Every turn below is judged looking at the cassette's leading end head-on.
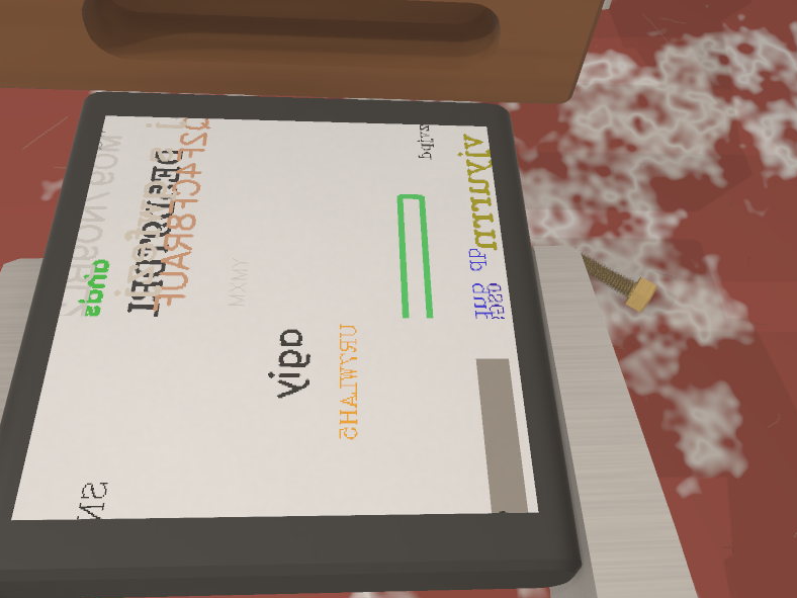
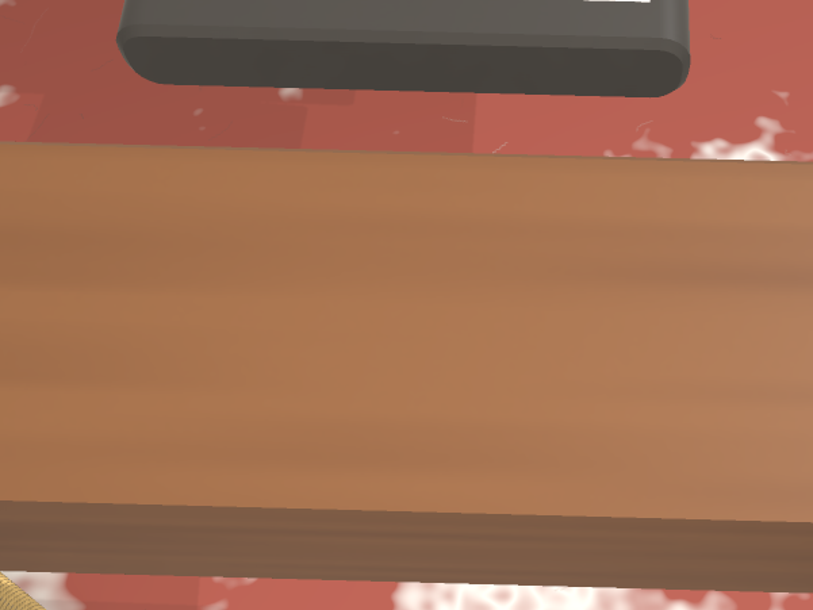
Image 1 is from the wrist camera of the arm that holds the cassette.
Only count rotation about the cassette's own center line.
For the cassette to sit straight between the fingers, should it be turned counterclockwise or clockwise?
clockwise
